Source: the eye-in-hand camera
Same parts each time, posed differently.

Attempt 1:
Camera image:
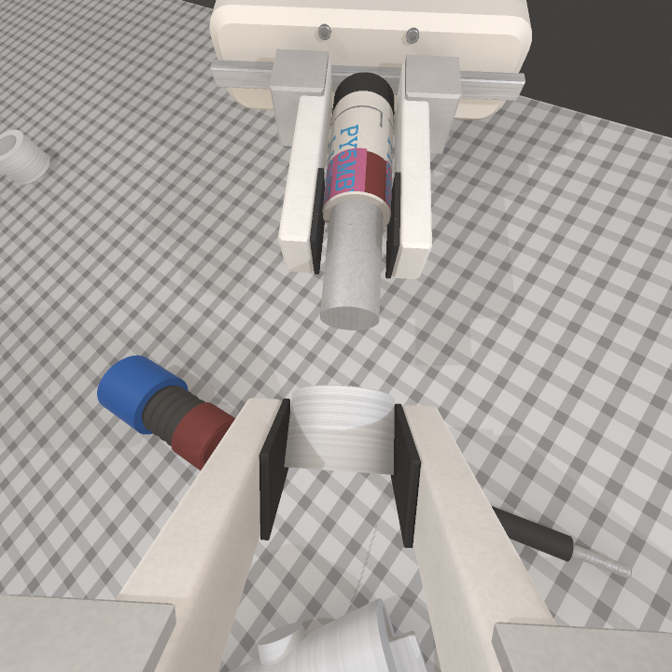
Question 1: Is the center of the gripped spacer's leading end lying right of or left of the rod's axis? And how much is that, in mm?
0.3 mm left

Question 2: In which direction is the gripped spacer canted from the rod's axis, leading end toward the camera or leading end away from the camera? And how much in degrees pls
0 degrees

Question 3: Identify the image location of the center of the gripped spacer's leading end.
[343, 396]

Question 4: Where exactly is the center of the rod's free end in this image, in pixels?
[349, 319]

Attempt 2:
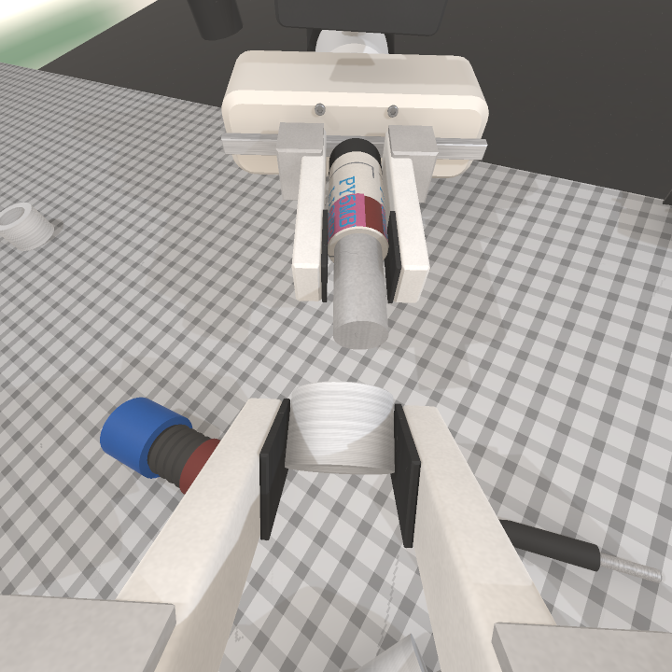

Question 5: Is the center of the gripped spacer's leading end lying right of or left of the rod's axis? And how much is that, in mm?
6.2 mm left

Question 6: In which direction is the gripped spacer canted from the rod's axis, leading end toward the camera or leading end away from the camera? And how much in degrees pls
6 degrees toward

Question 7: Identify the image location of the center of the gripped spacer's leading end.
[342, 396]

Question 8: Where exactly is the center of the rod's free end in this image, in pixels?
[360, 336]

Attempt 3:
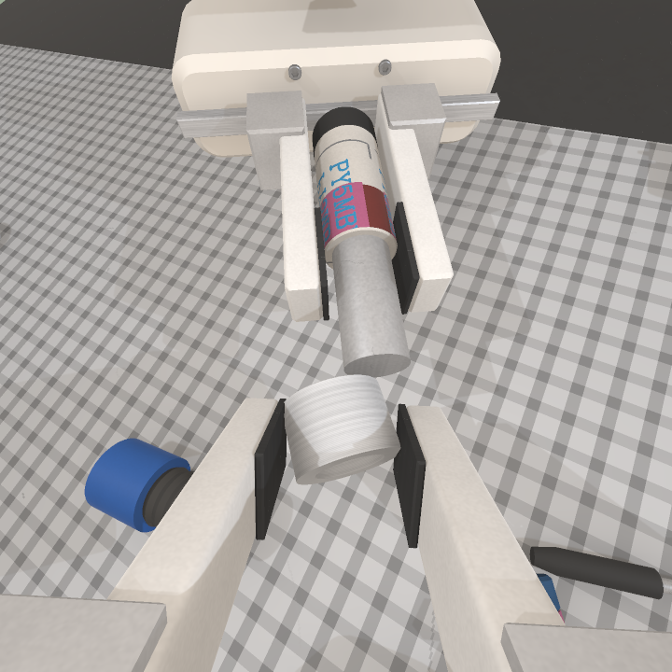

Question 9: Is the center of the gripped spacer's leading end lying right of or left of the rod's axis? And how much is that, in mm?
14.5 mm left

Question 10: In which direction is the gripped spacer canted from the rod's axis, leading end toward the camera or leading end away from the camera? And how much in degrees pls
4 degrees away

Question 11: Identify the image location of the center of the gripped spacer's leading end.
[330, 397]

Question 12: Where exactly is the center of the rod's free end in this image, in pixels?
[377, 366]

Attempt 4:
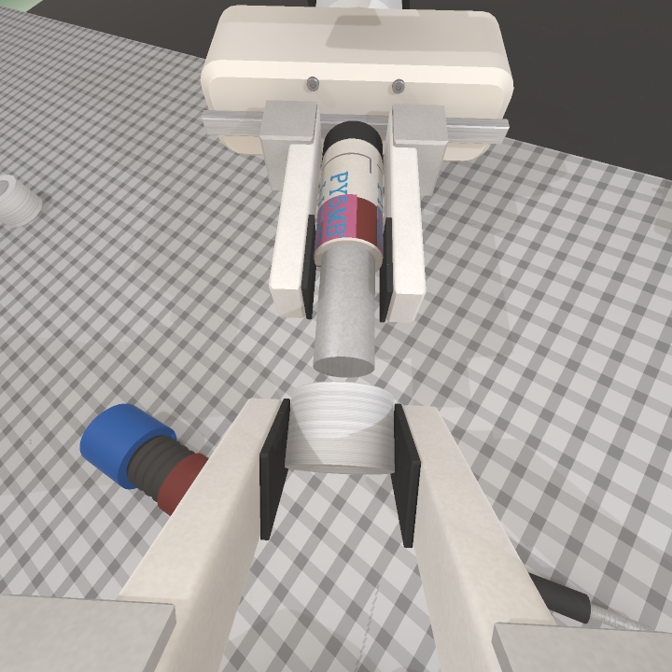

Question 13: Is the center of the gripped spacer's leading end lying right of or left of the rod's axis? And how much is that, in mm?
0.0 mm

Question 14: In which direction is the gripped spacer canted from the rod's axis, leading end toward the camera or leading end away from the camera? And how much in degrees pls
0 degrees

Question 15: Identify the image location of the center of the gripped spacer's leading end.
[342, 396]

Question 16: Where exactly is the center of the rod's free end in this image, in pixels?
[343, 367]

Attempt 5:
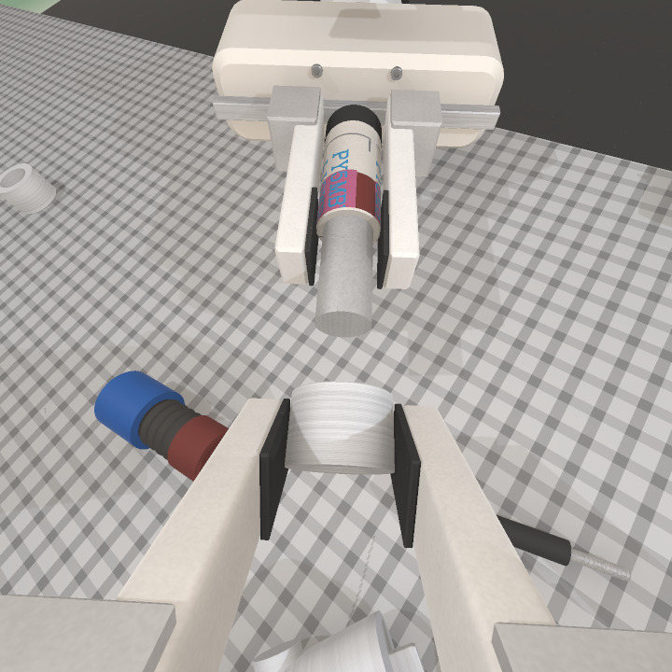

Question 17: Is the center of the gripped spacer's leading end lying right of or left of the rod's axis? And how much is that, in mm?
1.0 mm right

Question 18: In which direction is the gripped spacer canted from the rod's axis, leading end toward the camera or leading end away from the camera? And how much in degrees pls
1 degree toward

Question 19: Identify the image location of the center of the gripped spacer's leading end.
[342, 396]

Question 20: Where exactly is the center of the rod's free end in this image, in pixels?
[343, 325]
